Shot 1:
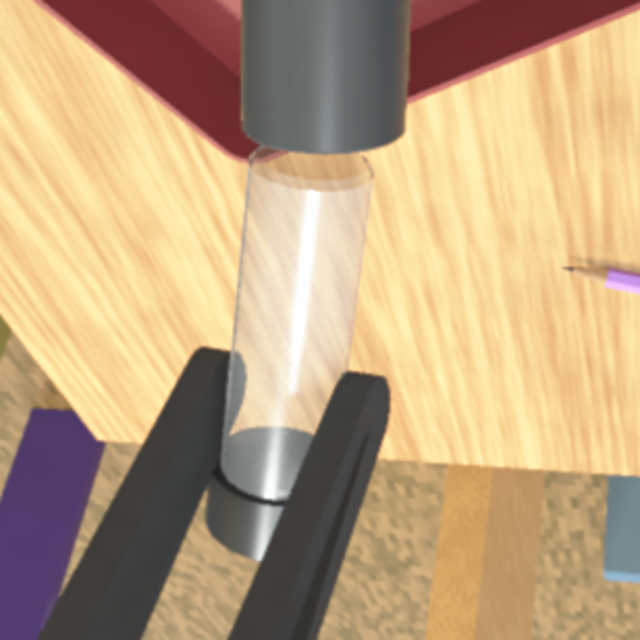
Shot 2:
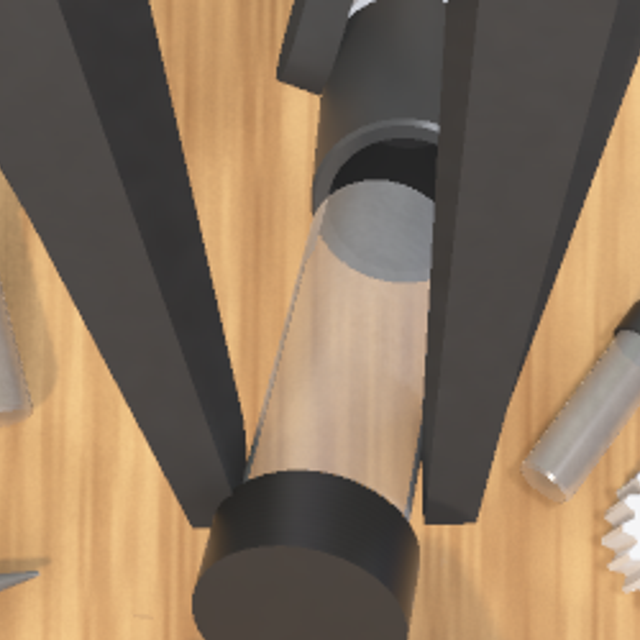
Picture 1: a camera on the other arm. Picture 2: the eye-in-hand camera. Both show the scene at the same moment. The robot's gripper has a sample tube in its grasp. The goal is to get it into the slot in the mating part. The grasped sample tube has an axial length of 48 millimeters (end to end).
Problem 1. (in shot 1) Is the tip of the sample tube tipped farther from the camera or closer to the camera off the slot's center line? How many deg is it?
Closer, 3°
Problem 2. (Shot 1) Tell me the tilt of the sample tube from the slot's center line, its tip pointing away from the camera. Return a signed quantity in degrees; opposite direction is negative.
-3
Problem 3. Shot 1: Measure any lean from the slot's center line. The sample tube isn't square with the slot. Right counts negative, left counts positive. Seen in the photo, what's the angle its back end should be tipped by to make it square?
-5°
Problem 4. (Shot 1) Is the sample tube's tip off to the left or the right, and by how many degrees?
The right, 5°
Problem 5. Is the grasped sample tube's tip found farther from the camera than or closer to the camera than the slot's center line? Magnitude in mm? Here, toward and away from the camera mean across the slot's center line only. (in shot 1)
Farther, 1.6 mm
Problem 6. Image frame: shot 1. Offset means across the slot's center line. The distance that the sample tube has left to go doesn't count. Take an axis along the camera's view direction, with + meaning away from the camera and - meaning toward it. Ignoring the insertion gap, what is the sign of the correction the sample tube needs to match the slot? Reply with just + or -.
-
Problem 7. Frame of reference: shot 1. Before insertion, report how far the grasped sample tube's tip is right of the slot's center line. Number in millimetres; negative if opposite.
-1.2
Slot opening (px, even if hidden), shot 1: [324, 129]
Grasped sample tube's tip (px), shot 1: [312, 158]
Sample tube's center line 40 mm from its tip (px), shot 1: [278, 462]
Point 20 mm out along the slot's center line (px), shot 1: [321, 298]
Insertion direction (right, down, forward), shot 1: [0.02, -0.94, -0.33]
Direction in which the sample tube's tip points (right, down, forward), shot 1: [0.12, -0.92, -0.37]
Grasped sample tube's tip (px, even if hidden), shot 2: [384, 240]
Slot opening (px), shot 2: [403, 207]
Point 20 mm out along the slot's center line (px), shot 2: [398, 343]
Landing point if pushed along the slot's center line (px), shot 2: [385, 215]
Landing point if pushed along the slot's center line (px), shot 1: [312, 125]
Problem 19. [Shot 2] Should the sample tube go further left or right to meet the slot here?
right
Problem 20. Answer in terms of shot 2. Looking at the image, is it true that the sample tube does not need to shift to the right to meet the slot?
No
